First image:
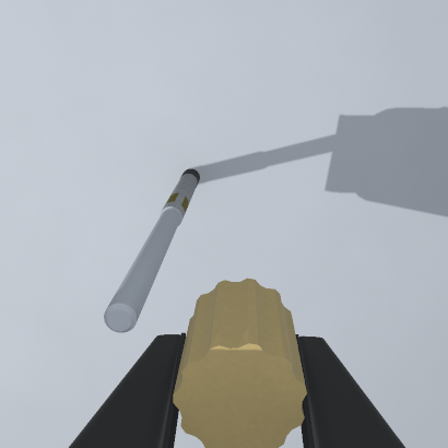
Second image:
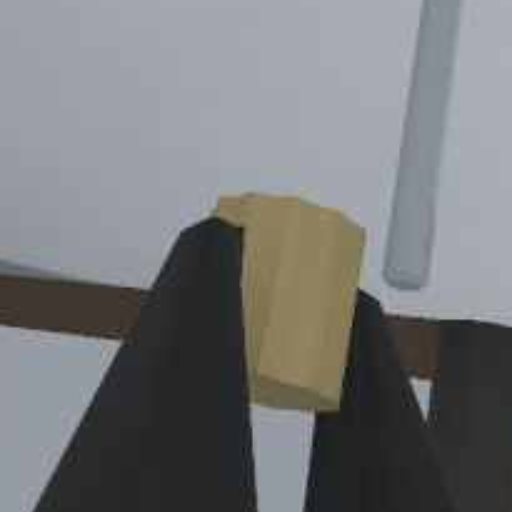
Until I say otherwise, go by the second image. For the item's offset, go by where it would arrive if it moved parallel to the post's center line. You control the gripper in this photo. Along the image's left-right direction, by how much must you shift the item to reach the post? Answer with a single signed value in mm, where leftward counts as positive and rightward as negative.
-14 mm
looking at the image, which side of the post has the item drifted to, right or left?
left
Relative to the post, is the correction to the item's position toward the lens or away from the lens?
Away from the lens
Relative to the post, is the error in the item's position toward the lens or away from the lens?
Toward the lens
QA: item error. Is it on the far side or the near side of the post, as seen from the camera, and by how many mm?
Near side, 14 mm
